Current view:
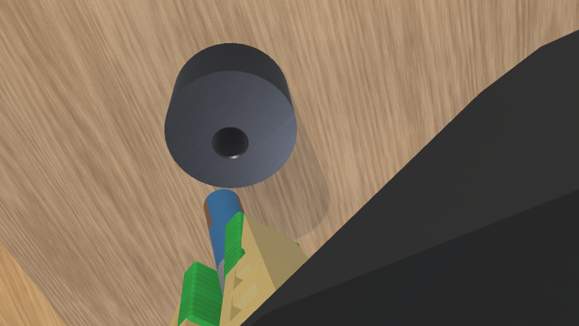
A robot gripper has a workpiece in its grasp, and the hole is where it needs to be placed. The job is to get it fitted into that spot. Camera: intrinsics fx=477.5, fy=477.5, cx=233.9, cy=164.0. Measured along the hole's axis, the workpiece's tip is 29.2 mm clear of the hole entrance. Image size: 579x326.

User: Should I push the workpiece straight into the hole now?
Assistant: Not yet. Tilt the workpiece's tail end 10° left and 4° away from the camera, pivoting on its tip. Shift the workpiece 2.0 mm right and 3.4 mm towards the camera. Then guide it straight in.

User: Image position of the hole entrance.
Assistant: (230, 143)

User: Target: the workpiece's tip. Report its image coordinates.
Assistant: (221, 204)

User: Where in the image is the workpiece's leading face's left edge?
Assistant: (204, 205)

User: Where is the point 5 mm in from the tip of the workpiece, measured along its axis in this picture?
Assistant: (224, 214)

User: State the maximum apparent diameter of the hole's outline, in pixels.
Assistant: 33

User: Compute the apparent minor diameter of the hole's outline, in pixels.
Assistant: 29

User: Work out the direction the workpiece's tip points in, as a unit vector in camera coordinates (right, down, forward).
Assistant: [-0.17, -0.47, 0.87]

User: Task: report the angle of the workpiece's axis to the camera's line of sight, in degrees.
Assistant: 34

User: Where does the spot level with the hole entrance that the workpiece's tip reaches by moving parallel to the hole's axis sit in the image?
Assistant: (223, 151)

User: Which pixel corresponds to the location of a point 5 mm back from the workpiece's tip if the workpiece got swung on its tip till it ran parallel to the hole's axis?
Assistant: (221, 215)

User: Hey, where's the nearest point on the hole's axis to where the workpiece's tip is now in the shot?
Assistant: (229, 194)
